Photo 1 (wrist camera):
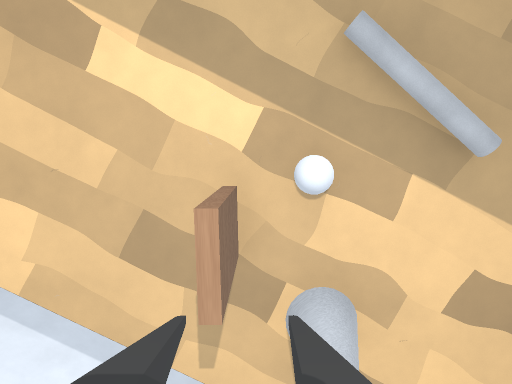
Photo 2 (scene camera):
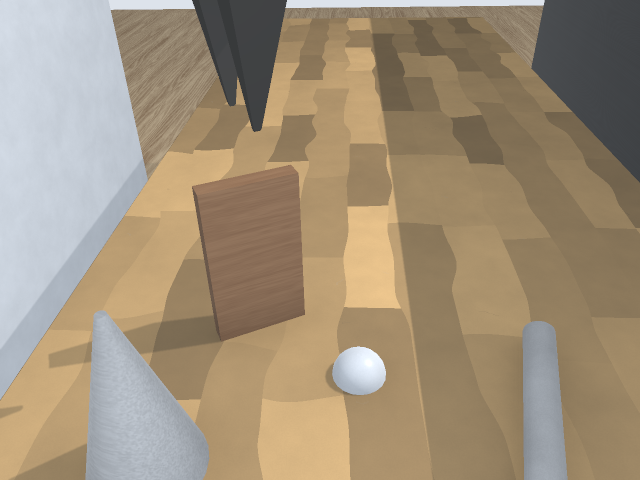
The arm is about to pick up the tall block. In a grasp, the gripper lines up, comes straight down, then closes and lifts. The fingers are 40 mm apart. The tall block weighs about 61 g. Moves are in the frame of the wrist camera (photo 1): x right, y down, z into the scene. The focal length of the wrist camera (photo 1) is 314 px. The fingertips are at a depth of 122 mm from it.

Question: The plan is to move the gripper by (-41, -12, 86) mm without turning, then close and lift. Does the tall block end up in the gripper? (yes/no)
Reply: no

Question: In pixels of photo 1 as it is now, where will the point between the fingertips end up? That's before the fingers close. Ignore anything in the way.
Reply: (183, 247)

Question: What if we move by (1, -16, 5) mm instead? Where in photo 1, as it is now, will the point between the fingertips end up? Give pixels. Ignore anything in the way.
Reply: (240, 276)

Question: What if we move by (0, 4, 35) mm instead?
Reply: (240, 299)

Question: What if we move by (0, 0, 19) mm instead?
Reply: (238, 302)

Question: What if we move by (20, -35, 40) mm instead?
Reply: (280, 219)

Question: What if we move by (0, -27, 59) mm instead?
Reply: (243, 231)

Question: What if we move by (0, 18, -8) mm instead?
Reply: (235, 377)

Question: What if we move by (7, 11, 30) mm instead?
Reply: (255, 316)
